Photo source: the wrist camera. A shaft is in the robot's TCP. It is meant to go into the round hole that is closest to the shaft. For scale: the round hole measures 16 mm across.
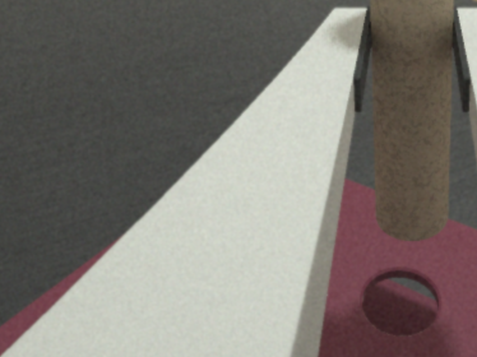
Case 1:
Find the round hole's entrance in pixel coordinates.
(400, 299)
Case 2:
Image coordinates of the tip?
(411, 214)
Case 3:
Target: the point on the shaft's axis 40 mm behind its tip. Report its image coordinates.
(411, 26)
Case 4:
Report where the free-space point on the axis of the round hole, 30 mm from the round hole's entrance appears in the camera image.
(410, 178)
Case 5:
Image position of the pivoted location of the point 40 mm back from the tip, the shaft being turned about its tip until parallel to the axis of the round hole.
(427, 25)
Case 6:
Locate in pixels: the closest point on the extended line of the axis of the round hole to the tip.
(407, 215)
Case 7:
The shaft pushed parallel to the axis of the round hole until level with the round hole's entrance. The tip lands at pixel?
(404, 298)
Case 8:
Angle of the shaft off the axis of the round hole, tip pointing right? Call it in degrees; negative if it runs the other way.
4
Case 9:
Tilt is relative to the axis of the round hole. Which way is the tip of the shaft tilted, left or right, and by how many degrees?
Right, 4 degrees
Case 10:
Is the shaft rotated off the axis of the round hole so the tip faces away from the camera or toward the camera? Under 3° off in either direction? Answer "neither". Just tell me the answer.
neither
